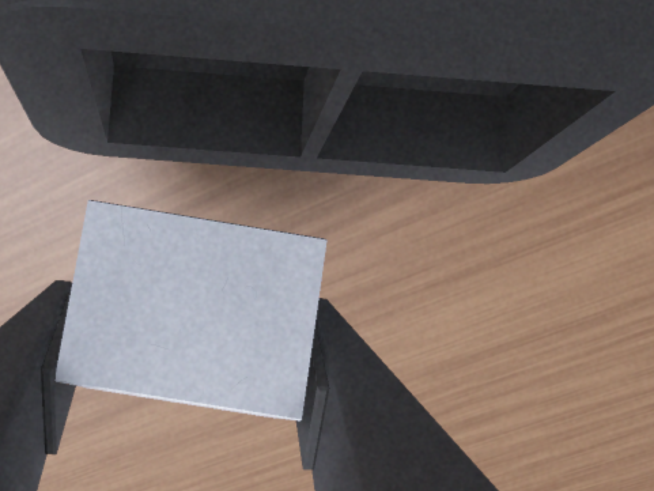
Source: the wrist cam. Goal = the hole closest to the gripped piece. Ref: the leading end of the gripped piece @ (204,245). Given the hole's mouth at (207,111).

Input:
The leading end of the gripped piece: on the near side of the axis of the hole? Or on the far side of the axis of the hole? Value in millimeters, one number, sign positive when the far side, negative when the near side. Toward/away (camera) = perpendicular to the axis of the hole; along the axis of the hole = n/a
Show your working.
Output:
Leading end at (204,245), hole at (207,111)
Gap along the axis ≈ 20.8 mm
Pushed straight in, it lands at (212,128)
Its miss has a component of 17.0 px to the far side
Scale that way ≈ 2.3 px/mm
Offset = 17.0 / 2.3 = 7.4 mm
Answer: 7.4

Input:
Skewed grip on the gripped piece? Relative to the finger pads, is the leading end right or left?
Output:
Right

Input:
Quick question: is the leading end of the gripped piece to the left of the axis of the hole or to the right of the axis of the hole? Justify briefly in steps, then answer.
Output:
Leading end at (204,245), hole at (207,111)
Gap along the axis ≈ 20.8 mm
Pushed straight in, it lands at (212,128)
Its miss has a component of 6.2 px right
Scale that way ≈ 5.9 px/mm
Offset = 6.2 / 5.9 = 1.1 mm
Answer: Right
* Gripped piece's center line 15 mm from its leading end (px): (190,331)
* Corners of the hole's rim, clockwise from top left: (80,48), (340,69), (300,157), (107,142)
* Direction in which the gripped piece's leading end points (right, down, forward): [0.16, -0.98, 0.13]
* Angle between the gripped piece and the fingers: 53 degrees
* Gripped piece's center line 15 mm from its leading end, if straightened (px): (199,332)
